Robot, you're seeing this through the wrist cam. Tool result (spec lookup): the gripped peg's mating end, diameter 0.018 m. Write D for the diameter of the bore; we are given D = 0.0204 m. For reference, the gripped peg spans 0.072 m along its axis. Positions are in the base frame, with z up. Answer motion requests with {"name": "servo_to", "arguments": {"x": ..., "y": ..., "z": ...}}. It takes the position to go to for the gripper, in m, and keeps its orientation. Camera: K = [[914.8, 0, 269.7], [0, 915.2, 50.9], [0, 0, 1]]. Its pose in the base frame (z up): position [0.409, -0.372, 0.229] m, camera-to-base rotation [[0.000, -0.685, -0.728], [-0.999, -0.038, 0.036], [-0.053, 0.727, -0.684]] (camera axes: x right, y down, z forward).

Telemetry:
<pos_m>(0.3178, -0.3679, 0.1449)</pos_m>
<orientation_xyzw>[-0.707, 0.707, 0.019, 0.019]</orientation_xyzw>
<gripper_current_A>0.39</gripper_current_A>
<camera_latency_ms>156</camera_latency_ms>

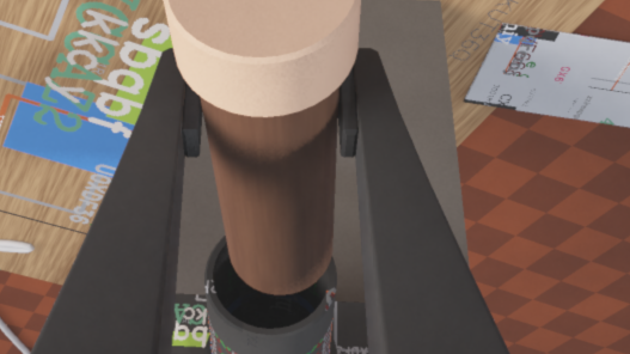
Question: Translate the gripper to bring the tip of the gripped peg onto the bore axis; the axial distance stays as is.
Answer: {"name": "servo_to", "arguments": {"x": 0.3178, "y": -0.3663, "z": 0.1475}}

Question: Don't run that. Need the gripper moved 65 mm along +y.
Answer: {"name": "servo_to", "arguments": {"x": 0.3178, "y": -0.3029, "z": 0.1449}}
